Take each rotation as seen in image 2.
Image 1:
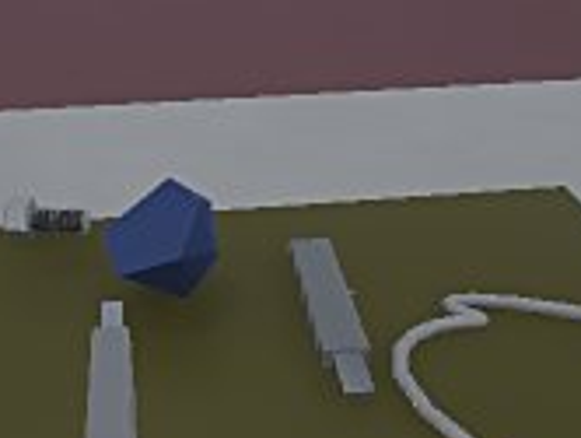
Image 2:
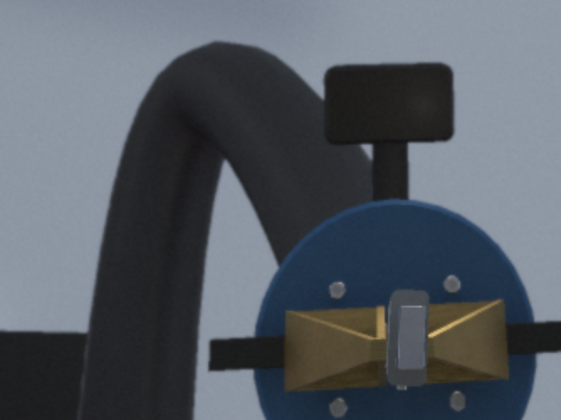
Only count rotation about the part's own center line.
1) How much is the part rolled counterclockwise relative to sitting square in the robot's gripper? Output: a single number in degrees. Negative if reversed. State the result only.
-5
